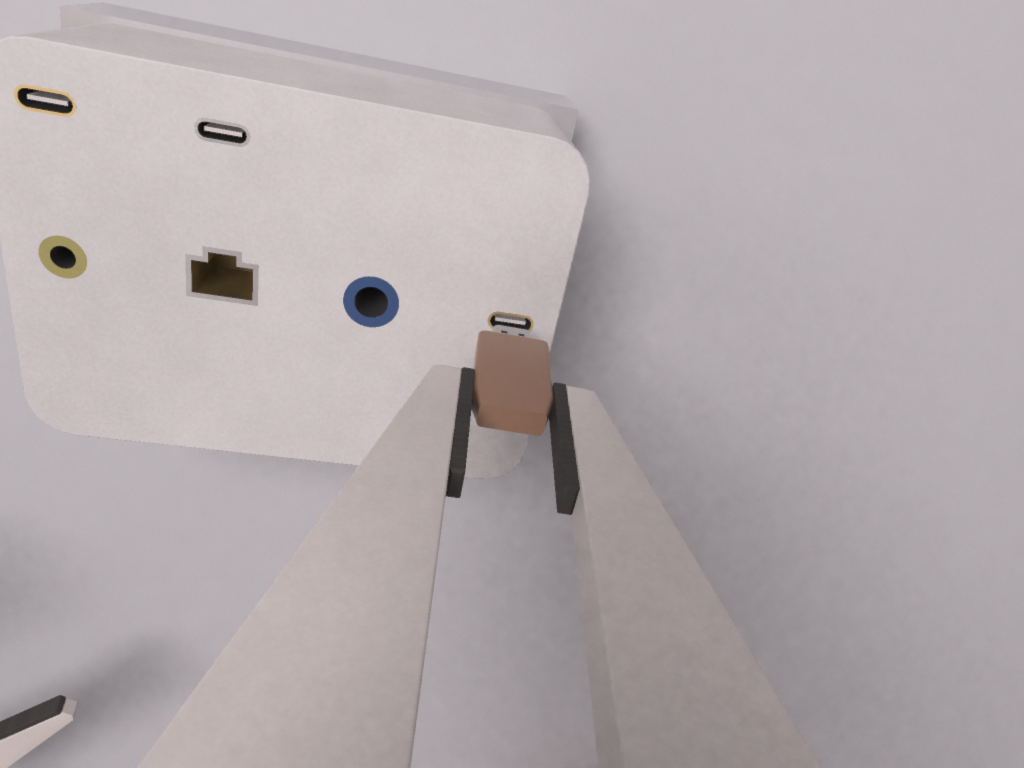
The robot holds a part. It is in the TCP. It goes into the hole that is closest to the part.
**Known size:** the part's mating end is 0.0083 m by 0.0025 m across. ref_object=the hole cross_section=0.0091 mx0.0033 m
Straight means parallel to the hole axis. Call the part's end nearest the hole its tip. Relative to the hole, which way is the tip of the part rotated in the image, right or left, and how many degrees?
Right, 4 degrees

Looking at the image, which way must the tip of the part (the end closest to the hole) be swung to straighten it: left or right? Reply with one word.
left

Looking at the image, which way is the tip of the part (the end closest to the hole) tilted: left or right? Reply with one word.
right

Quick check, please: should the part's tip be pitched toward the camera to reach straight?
Yes

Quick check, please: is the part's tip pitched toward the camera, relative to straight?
No

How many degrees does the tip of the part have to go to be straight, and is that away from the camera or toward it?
2°, toward the camera
